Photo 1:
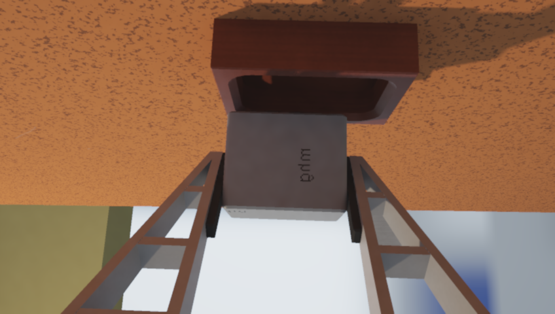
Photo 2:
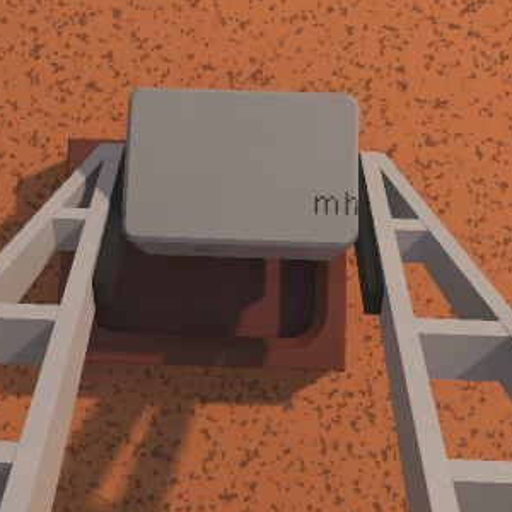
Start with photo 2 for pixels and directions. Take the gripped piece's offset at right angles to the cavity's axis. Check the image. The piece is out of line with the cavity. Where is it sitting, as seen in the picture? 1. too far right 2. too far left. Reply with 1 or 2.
1

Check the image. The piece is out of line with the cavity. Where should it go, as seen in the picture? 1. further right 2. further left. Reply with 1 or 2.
2

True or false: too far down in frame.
False

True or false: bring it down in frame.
True

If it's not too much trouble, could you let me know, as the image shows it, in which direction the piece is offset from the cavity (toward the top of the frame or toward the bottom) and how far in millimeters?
Toward the top of the frame, 10.3 mm
